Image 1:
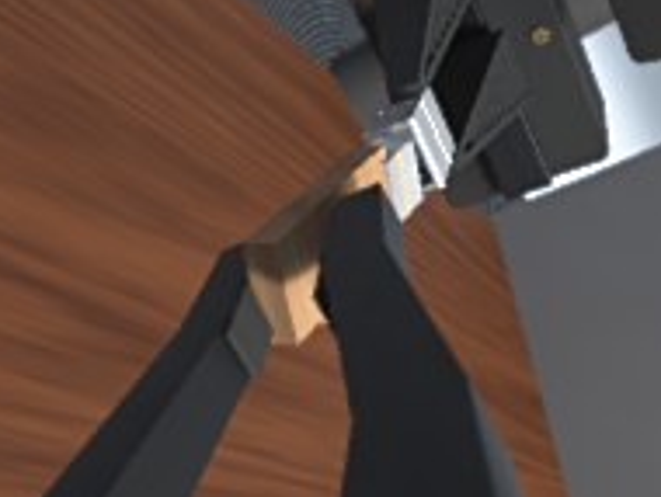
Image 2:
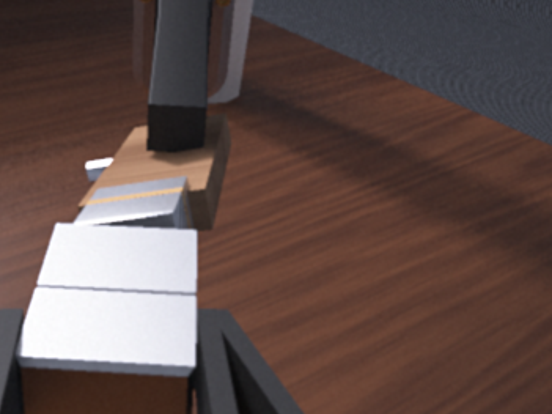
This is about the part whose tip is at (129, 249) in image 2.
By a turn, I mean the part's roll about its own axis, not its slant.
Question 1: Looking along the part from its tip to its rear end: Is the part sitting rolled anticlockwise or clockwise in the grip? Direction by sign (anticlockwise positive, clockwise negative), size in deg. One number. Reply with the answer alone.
17
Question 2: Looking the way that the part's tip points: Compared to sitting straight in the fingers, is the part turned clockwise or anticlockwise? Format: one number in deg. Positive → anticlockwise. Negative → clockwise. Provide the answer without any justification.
-17
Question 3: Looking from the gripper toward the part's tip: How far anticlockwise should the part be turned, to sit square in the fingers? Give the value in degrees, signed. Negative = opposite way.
17
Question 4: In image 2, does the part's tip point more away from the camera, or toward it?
Toward
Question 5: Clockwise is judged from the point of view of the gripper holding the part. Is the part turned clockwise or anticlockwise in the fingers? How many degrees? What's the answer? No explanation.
Clockwise, 17°
